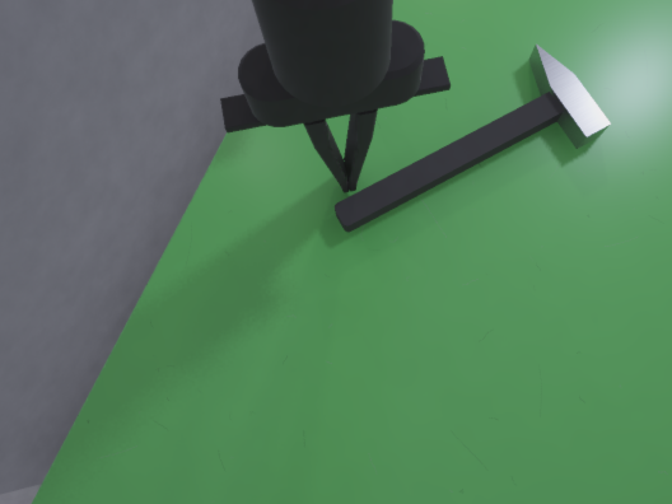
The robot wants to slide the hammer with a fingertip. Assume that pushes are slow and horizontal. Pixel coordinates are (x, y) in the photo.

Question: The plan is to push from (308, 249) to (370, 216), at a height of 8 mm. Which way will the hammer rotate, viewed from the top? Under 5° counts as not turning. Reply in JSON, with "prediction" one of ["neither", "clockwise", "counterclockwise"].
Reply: {"prediction": "neither"}
